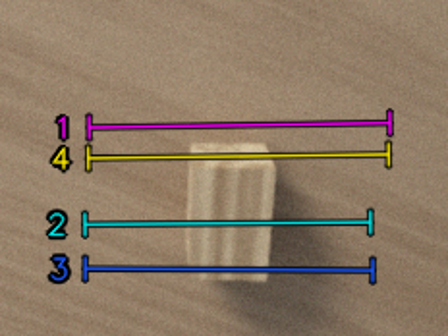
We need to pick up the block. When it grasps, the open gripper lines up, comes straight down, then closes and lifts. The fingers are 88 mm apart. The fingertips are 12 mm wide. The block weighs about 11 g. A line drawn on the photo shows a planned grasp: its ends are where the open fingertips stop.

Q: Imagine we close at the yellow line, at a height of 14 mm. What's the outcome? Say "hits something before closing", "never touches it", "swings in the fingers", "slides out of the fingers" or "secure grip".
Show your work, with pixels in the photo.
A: Open fingertips: (88, 158) and (388, 154)
Way in: clear.
The fingers overlap it by 9 mm from their tips.
Width at the pads: 22 mm
Once gripped, the pads press on it head-on.
Weight: about 11 g
Center of mass: (227, 211), 17 mm horizontally from the middle of where it's gripped
The pads can hold that.
Answer: secure grip
